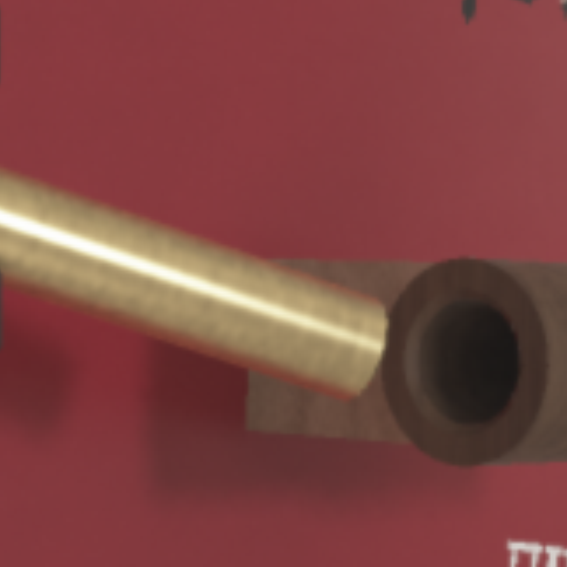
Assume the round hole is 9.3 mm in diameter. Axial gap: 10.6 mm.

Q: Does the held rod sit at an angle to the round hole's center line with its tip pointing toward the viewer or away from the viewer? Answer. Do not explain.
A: Toward
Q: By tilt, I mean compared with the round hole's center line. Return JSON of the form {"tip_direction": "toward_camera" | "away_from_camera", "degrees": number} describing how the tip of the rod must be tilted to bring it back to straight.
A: {"tip_direction": "away_from_camera", "degrees": 25}
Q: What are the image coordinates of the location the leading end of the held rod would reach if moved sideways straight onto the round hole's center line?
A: [371, 361]
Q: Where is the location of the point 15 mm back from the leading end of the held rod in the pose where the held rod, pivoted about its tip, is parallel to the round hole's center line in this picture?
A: [219, 349]
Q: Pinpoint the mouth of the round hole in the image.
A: [462, 361]
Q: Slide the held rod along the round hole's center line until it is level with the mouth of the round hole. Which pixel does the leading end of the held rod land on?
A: [453, 351]
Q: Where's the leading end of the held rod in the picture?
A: [362, 350]
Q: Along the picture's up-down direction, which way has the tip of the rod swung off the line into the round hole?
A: Downward
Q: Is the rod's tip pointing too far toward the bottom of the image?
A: Yes
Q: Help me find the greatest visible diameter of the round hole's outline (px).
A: 126 px
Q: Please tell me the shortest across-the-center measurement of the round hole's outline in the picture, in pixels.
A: 101 px
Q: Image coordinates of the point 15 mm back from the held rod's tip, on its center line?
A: [174, 286]
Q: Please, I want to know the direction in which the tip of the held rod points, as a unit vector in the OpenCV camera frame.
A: [0.89, 0.32, 0.33]
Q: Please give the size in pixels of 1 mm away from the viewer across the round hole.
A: 11.0
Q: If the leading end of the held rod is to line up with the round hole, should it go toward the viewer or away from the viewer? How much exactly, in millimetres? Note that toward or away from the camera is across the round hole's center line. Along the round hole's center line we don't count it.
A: Toward, 0.8 mm
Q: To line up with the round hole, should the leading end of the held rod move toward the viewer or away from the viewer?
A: Toward
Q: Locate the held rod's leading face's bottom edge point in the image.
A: [348, 402]
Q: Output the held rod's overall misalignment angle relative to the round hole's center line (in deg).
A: 30°
